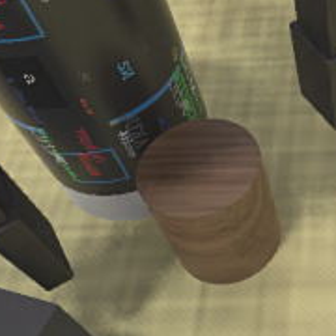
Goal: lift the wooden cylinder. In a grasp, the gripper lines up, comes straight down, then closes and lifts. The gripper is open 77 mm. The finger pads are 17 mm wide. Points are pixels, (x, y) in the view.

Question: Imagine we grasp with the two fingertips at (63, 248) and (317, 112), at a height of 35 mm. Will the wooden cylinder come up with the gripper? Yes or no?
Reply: Yes
